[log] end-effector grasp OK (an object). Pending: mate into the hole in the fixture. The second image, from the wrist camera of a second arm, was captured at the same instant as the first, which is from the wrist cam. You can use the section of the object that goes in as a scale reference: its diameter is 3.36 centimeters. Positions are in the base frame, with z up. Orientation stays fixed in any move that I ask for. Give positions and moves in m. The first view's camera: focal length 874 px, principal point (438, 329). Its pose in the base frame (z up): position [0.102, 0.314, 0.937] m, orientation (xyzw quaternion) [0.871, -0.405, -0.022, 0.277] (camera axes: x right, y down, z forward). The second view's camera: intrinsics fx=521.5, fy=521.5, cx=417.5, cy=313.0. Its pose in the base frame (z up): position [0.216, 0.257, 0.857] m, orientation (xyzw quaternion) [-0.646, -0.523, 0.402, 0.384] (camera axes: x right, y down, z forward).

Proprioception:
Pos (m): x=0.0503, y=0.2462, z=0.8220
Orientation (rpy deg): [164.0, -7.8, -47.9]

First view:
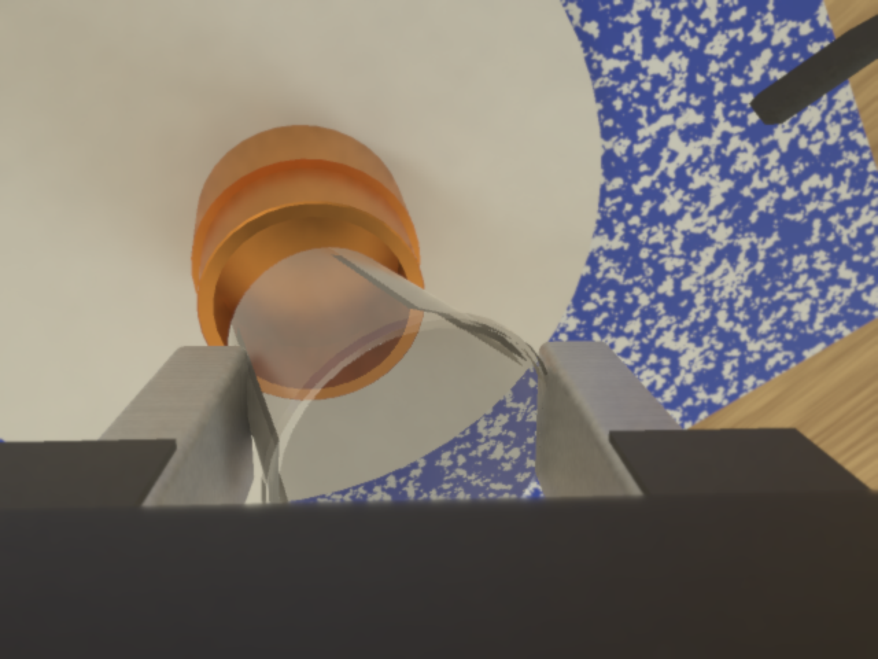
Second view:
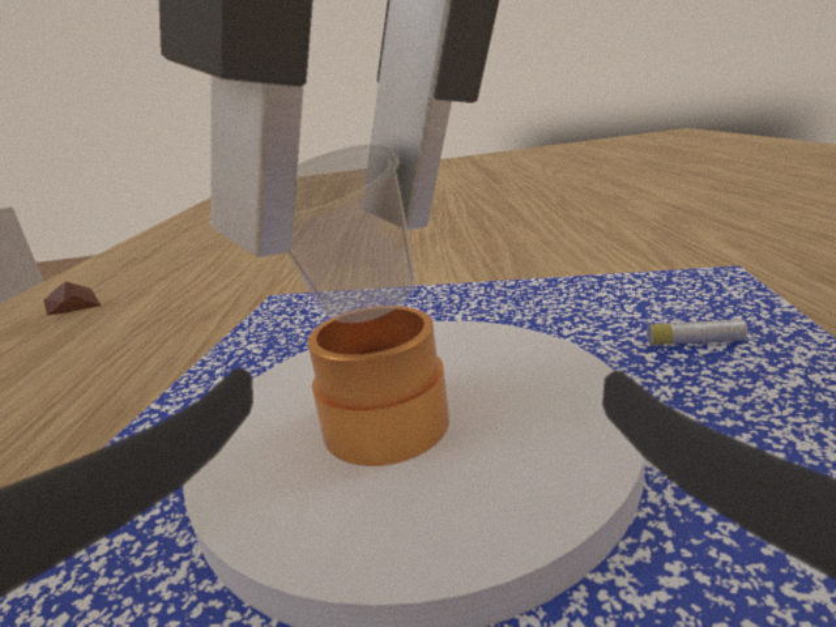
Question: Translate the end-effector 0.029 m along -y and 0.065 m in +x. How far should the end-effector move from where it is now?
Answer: x=0.0650, y=-0.0290, z=0.0000
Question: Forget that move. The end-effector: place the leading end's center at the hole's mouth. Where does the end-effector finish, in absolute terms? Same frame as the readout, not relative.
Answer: x=0.0480, y=0.2441, z=0.8069
